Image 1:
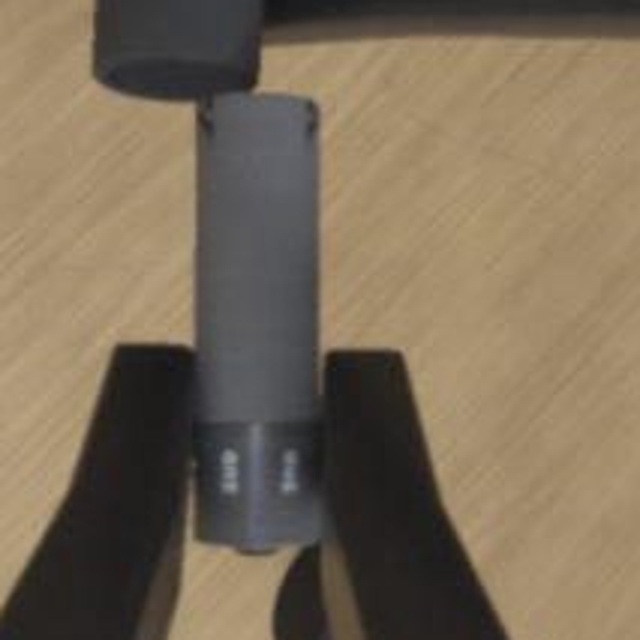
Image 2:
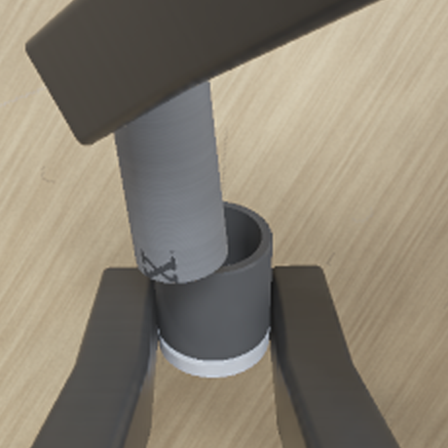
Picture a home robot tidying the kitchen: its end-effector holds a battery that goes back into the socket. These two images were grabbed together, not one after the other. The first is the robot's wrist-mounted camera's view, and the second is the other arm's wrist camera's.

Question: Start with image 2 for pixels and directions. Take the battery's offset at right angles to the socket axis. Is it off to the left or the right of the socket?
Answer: left

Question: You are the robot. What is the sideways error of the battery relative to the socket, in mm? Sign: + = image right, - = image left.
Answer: -4.9 mm

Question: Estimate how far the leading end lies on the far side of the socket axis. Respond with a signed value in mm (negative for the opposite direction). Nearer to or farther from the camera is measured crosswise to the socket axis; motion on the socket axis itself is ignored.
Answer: -8.6

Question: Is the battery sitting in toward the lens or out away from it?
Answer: in
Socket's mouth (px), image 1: (175, 81)
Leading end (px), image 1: (257, 102)
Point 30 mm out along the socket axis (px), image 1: (165, 335)
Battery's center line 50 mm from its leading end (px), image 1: (256, 541)
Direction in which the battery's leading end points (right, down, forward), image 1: [0.00, -1.00, 0.10]
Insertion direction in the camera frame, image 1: [0.02, -0.98, 0.19]
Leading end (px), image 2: (182, 255)
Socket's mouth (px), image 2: (212, 235)
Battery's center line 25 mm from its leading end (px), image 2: (161, 113)
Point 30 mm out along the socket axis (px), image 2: (211, 72)
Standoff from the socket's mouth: 2.9 mm
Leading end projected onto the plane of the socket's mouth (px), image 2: (182, 270)
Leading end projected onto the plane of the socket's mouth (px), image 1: (258, 78)
